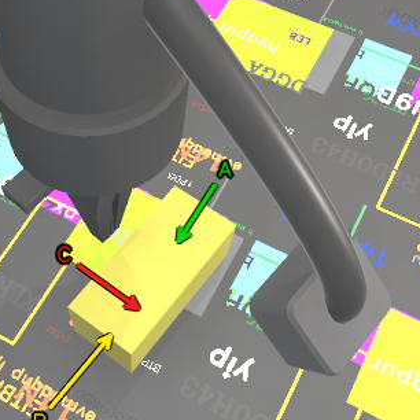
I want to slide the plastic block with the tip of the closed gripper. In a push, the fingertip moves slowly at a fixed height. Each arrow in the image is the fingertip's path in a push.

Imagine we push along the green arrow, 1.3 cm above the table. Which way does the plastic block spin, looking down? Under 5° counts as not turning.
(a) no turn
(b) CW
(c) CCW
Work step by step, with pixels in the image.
The push goes from [214, 185] to [178, 240].
In the image, it goes mostly down.
The center of mass is at [153, 278]. Projected to the push's height, it's at [152, 282].
The push's line passes through the center of mass.
Pushing down, through the center of mass, slides it with almost no turn.
Answer: a
